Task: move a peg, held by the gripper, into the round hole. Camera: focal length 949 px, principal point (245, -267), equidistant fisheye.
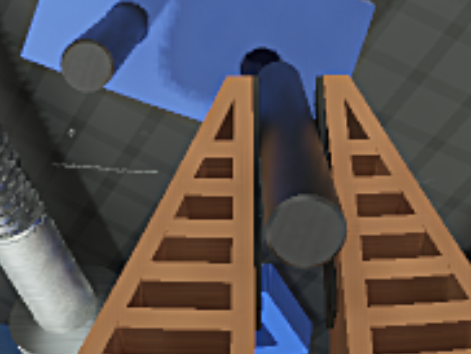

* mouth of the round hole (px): (262, 69)
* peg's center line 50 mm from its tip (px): (297, 186)

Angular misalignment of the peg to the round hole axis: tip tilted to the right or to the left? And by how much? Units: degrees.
0°
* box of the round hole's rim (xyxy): [240, 48, 283, 90]
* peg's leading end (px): (278, 82)
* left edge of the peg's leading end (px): (256, 82)
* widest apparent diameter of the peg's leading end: 45 px
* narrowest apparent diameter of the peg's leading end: 43 px
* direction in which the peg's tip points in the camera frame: [0.00, 0.17, 0.98]

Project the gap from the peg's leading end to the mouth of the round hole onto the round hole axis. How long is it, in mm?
Unclear from nearly end-on: probably 2 to 18 mm. A side view would help.
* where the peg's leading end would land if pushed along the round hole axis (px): (276, 67)
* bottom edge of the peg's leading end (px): (278, 104)
